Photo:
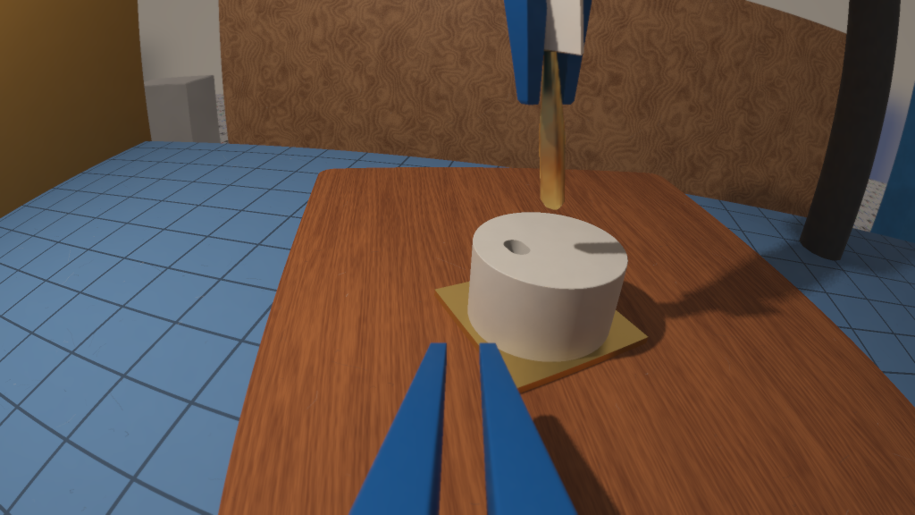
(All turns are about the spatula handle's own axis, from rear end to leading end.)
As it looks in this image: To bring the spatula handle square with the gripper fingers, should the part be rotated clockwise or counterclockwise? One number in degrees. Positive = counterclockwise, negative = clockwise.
-24

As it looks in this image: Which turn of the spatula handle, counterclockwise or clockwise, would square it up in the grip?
Clockwise

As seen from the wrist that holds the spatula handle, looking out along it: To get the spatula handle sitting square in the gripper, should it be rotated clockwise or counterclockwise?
Clockwise
